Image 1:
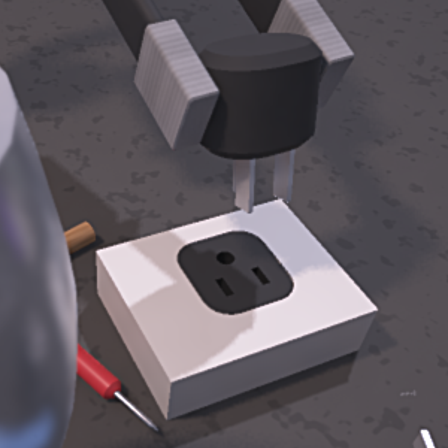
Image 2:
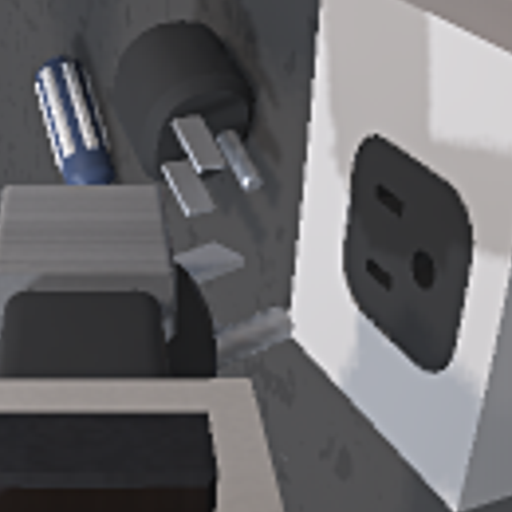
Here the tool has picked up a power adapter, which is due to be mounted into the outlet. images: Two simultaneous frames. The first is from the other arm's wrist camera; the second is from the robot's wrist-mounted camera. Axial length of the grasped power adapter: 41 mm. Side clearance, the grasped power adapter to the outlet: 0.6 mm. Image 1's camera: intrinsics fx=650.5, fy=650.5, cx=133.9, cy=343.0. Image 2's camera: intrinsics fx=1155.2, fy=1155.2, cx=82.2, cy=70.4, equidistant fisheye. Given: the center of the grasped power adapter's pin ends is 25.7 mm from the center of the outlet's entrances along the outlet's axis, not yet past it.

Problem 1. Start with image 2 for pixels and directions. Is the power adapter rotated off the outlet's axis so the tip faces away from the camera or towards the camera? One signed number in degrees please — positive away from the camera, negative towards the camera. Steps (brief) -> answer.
If it were straight, the power adapter would be seen about 65° from end-on
It's seen about 53° from end-on
Its tail end leans 65 - 53 = 12° towards the camera, so its tip points away from the camera
So: +12
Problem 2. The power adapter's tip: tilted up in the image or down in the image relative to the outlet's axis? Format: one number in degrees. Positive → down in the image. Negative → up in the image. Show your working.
Tip at x=254, y=306
10 mm back along its center line: x=199, y=329
If it were straight, that would be at x=188, y=317
The difference has a component of 12.7 px down in the image
At about 7.34 px/mm, that's 12.7 / 7.34 = 1.7 mm
Its tail end leans asin(1.7 / 10) = 10° that way, so its tip points up in the image
So: -10
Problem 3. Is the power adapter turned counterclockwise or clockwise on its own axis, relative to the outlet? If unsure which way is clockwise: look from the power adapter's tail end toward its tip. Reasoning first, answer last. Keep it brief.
Across its tip, its midline runs from x=252, y=349 to x=255, y=260
Matched to the outlet, that would run from x=250, y=348 to x=257, y=261
So it's rolled about 4° counterclockwise
So: Counterclockwise
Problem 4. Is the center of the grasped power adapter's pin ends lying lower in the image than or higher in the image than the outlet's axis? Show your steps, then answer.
Tip at x=254, y=306, outlet at x=402, y=252
Gap along the axis ≈ 25.7 mm
Pushed straight in, it lands at x=407, y=276
Its miss has a component of 24.7 px down in the image
Scale that way ≈ 6.68 px/mm
Offset = 24.7 / 6.68 = 3.7 mm
So: Lower
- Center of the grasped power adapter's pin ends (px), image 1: x=252, y=198
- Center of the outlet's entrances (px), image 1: x=234, y=270
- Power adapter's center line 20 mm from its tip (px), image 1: x=255, y=127
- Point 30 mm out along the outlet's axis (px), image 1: x=250, y=193
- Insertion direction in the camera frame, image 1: [-0.02, 0.62, 0.78]
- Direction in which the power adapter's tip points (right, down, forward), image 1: [0.07, 0.81, 0.59]
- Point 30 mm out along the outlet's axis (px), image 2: x=220, y=285
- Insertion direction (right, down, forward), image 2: [0.95, -0.09, 0.30]
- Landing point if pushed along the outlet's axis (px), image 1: x=239, y=262
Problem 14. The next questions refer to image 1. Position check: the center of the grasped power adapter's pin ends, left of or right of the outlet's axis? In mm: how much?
0.9 mm right
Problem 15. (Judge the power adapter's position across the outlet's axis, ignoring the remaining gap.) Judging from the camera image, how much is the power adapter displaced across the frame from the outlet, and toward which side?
0.9 mm toward the right
